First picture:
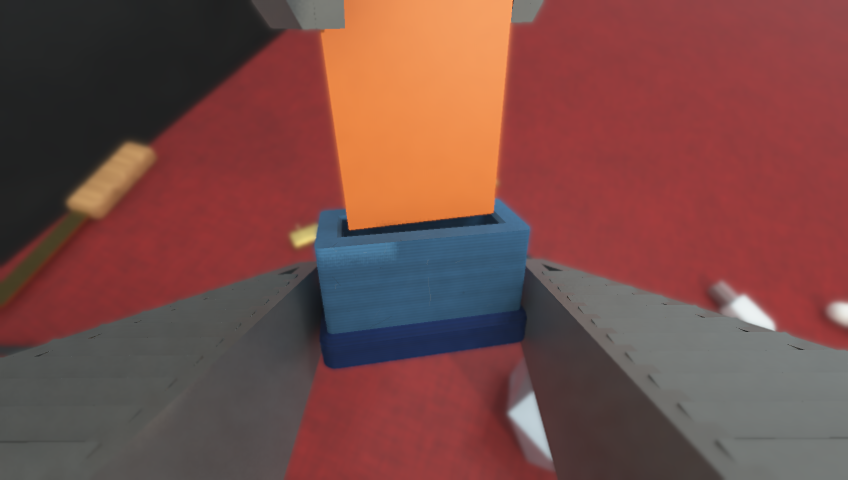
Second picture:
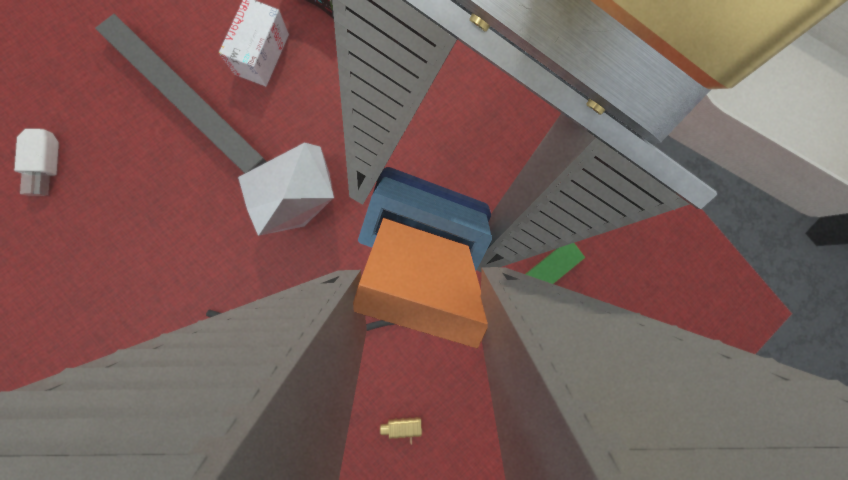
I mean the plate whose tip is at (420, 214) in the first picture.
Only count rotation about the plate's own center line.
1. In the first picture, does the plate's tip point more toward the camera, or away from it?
away
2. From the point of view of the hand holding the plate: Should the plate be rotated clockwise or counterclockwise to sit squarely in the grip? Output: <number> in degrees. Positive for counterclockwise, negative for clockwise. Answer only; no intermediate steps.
+21
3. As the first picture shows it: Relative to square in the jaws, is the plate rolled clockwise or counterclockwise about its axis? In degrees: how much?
clockwise, 21 degrees
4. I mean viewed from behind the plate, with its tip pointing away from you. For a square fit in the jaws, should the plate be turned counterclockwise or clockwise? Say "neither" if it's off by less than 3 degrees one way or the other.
counterclockwise
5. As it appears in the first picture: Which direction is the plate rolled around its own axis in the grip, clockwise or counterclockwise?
clockwise
